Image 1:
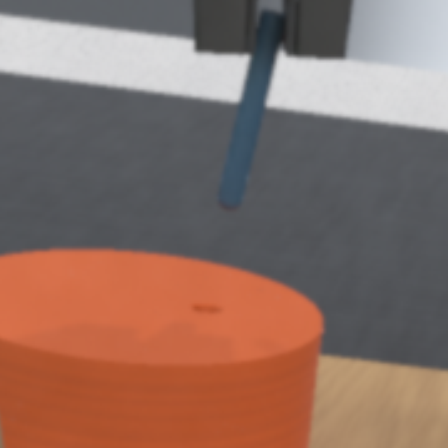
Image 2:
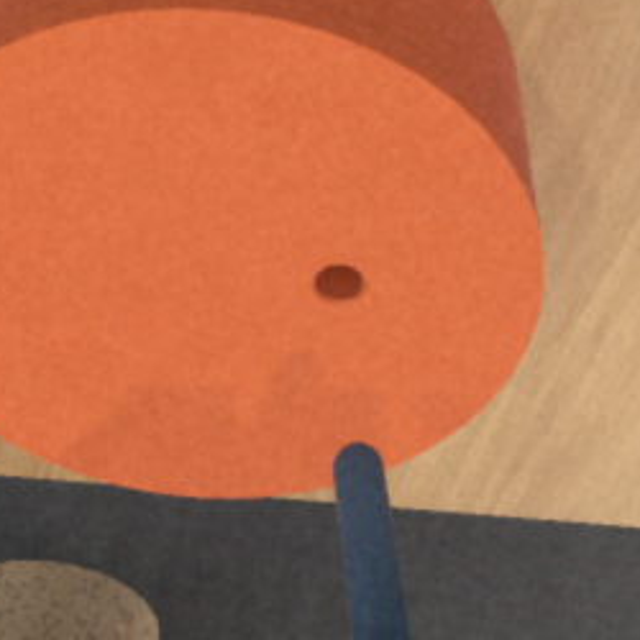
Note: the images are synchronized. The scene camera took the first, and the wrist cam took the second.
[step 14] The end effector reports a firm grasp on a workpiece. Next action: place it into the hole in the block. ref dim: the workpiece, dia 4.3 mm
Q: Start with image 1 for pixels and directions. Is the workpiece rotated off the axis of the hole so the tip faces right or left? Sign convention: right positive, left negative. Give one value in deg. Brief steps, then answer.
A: Tip at [227, 209]
30 mm back along its center line: [270, 30]
If it were straight, that would be at [245, 25]
The difference has a component of 25.3 px right
At about 6.32 px/mm, that's 25.3 / 6.32 = 4.0 mm
Its rear end leans asin(4.0 / 30) = 8° that way, so its tip points left
Answer: -8
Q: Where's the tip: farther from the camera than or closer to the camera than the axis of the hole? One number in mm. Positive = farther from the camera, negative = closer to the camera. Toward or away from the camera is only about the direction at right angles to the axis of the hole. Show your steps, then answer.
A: Image 1: tip at [227, 209], hole at [206, 308]
Image 2: tip at [355, 447], hole at [339, 285]
Let g be the gap along the axis, d the offset away from image 1's camera, and s the offset to the right in image 1
s ≈ 1.8 mm
In image 1 it looks 16.3 mm out along the axis: 0.96 g + 0.29 d = 16.3
In image 2 it looks 13.4 mm out along the axis: 0.71 g - 0.7 d = 13.4
Solving: g = 17.4 mm, d = -1.5 mm
Answer: -1.5
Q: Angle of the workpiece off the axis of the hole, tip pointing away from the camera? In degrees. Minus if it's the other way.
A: 1
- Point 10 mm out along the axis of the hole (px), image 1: [212, 250]
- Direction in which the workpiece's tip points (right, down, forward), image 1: [-0.23, 0.92, 0.32]
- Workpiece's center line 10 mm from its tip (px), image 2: [370, 554]
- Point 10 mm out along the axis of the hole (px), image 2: [336, 367]
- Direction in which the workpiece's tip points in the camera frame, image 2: [-0.14, -0.57, 0.81]
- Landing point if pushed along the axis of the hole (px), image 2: [358, 296]
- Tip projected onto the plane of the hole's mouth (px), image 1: [217, 311]
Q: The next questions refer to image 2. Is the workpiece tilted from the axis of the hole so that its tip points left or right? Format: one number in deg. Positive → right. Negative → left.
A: -8
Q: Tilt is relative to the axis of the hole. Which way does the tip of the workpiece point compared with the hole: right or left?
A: Left
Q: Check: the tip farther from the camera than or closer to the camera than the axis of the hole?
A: Farther
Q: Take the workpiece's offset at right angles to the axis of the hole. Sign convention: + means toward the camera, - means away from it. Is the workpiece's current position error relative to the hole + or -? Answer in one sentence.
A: The error is -.
